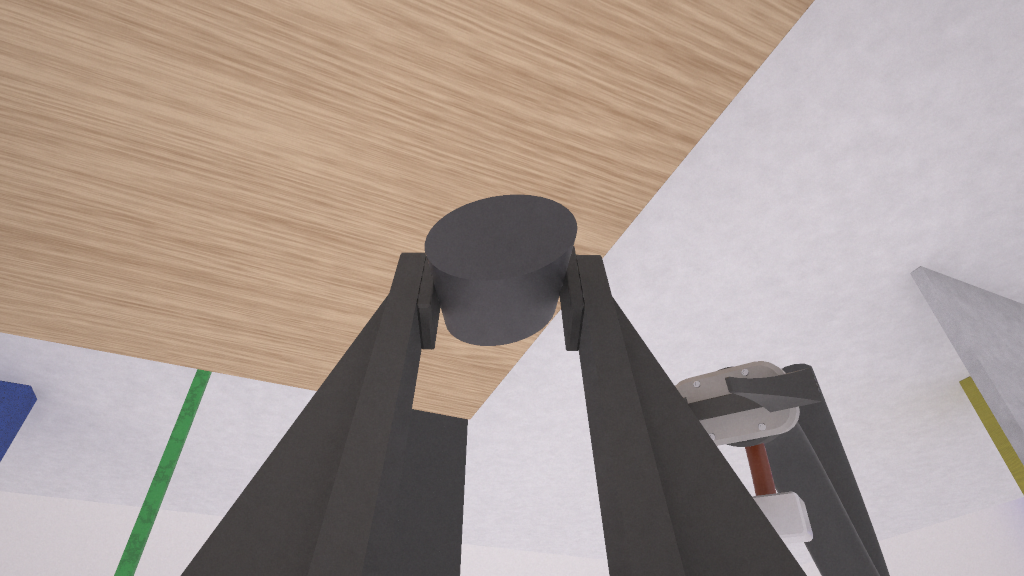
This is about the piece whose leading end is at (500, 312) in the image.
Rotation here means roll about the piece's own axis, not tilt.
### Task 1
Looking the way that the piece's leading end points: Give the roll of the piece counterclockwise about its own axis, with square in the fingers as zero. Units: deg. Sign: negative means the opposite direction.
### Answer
13
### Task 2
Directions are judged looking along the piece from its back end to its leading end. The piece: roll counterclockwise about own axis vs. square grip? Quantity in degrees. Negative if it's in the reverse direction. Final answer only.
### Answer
13
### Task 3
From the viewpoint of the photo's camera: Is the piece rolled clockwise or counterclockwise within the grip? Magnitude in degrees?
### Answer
counterclockwise, 13 degrees
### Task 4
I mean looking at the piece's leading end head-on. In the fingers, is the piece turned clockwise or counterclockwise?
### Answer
clockwise
